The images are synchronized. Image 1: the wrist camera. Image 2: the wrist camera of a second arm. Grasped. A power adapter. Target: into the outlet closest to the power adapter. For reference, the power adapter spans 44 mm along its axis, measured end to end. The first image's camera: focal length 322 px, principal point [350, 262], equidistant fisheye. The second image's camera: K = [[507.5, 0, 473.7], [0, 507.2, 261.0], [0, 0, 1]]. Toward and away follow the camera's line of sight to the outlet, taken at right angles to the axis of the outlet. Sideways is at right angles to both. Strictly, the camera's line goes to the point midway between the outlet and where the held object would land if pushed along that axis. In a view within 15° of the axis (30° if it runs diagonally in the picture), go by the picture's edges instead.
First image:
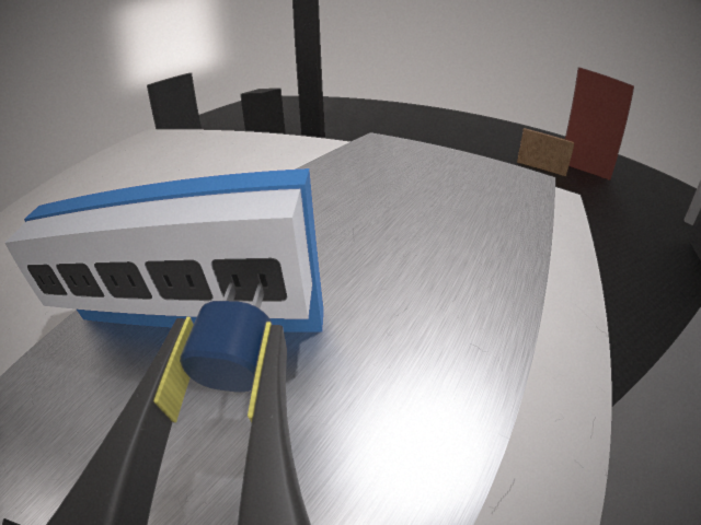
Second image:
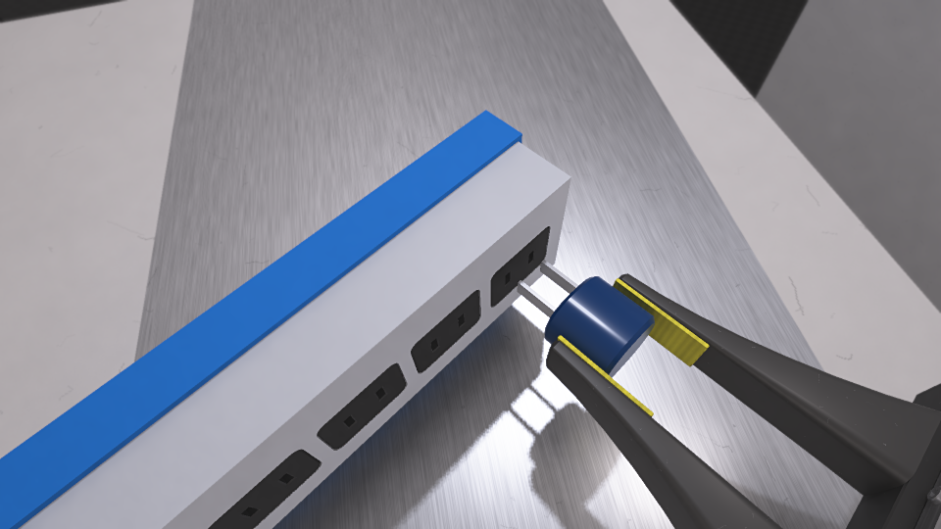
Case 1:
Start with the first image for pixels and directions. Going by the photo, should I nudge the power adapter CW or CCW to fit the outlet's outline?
Nudge it 3° CCW.
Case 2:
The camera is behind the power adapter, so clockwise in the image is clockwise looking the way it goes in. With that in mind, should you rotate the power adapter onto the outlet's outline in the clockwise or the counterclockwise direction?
Rotate it in the counterclockwise direction.
